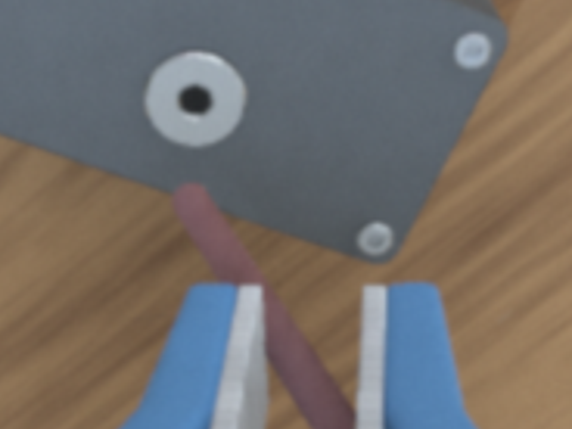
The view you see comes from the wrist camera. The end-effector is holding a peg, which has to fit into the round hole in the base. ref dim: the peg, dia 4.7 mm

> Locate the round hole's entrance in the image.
(195, 101)
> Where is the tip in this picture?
(189, 199)
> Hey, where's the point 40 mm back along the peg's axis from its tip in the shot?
(300, 369)
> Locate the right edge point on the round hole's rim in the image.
(212, 101)
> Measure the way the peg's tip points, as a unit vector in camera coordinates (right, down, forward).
[-0.37, -0.48, 0.80]
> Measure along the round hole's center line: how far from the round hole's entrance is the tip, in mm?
36.9 mm
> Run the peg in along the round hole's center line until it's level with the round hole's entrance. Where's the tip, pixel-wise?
(189, 87)
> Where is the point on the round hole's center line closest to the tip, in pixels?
(196, 215)
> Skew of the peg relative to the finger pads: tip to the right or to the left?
Left
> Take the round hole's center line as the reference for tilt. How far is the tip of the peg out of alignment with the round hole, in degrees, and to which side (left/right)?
17 degrees, left
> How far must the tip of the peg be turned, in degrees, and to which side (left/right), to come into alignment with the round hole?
17 degrees, right
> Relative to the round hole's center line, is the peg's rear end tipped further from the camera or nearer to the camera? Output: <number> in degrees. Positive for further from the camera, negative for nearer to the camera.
+1
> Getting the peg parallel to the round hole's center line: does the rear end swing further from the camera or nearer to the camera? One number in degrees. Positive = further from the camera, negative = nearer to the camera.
-1
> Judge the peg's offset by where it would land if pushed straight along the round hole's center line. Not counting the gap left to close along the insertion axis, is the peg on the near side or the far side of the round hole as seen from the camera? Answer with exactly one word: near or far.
near
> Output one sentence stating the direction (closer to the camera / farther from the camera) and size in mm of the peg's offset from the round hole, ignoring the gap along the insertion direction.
The peg is 2.3 mm closer to the camera.
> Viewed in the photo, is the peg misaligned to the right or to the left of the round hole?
Left
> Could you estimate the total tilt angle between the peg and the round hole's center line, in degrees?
17 deg
